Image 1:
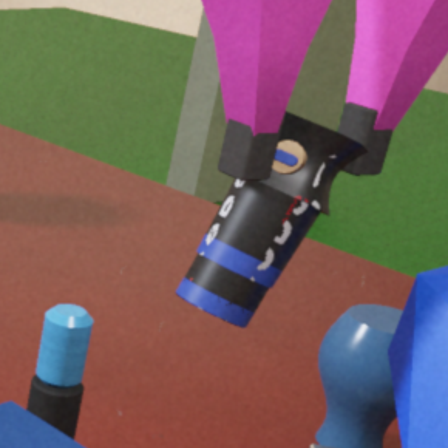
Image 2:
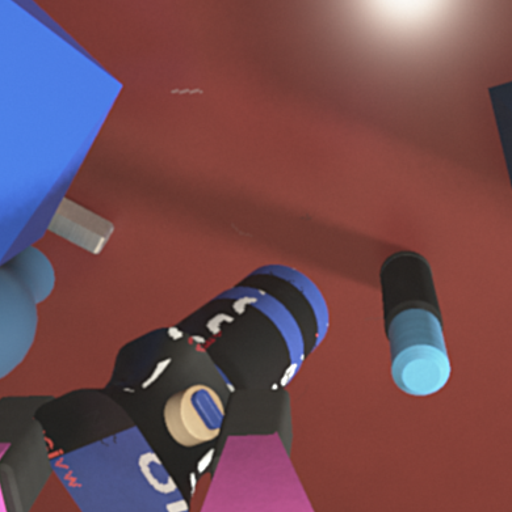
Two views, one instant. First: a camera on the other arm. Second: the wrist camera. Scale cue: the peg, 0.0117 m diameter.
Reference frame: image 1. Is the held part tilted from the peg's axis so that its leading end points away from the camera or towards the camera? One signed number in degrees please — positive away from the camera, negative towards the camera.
-16
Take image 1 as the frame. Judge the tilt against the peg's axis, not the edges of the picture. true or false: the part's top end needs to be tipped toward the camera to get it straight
true
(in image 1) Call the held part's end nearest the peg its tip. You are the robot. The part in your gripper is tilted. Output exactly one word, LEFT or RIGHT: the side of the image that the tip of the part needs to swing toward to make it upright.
RIGHT
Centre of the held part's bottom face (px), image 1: [209, 310]
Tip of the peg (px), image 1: [70, 310]
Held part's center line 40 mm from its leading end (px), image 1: [299, 156]
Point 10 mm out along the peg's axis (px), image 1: [77, 272]
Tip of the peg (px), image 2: [421, 375]
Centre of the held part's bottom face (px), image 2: [284, 308]
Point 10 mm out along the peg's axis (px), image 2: [426, 404]
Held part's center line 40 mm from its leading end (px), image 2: [143, 440]
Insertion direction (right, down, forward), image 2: [-0.02, -0.35, 0.94]
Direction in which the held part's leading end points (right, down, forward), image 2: [0.37, -0.35, 0.86]
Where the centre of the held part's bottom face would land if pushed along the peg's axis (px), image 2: [287, 294]
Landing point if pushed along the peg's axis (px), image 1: [204, 334]
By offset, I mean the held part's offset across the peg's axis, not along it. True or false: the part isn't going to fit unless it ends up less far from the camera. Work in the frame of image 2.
False
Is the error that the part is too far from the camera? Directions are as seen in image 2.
No
